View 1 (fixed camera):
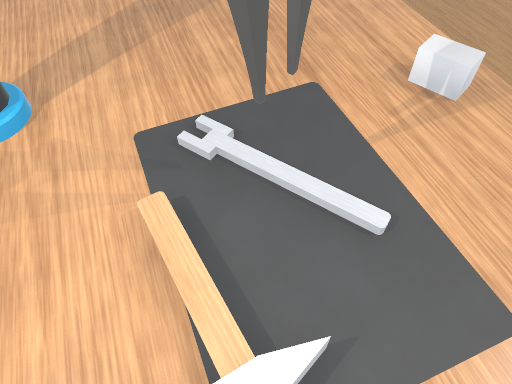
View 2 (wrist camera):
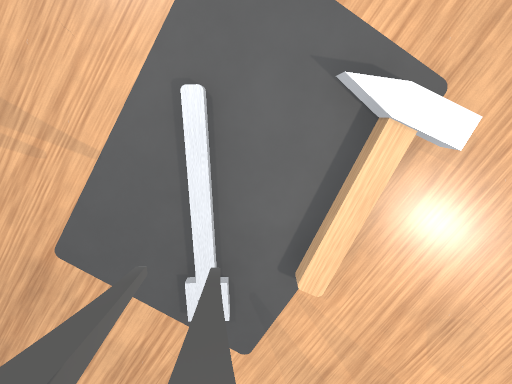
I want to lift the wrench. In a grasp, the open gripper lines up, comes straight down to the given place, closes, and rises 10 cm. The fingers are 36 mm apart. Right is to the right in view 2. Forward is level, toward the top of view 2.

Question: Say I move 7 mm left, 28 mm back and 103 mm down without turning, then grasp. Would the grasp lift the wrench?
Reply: Yes.

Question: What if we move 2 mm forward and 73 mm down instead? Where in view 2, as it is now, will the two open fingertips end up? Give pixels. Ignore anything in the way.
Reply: (181, 220) and (226, 221)

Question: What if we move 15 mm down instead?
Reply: (156, 257) and (215, 258)

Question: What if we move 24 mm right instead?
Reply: (188, 270) and (253, 271)

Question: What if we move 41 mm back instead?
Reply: (153, 331) and (213, 333)
